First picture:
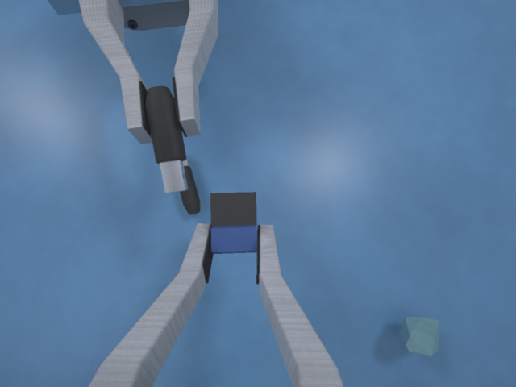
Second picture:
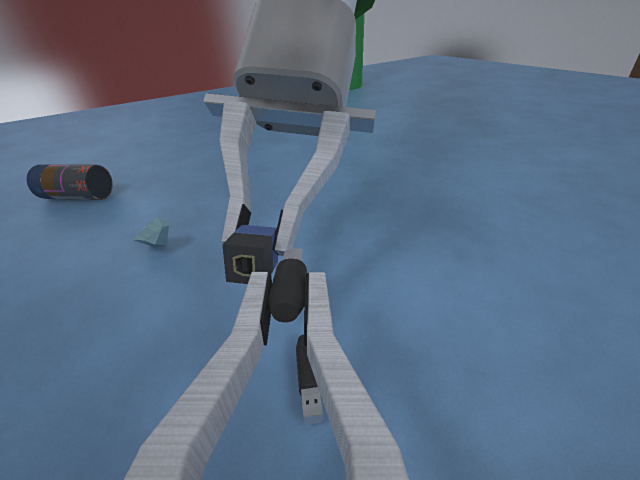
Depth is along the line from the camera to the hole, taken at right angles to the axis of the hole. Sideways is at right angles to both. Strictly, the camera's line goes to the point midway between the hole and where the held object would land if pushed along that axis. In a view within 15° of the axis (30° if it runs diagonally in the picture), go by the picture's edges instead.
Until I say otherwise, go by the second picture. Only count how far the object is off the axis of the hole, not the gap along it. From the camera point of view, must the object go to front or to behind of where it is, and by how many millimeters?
To behind, 16.8 mm

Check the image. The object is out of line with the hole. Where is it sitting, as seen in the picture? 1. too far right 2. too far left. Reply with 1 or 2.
1

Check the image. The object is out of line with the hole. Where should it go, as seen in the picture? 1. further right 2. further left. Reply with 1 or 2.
2

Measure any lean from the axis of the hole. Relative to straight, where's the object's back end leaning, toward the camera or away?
It's leaning toward the camera.

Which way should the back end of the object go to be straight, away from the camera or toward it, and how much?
Away from the camera, 7 degrees.

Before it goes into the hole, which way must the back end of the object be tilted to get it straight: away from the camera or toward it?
The back end must be tilted 7° away from the camera.

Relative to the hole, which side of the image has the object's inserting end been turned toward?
Left

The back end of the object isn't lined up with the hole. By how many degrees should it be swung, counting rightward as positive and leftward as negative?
-6°
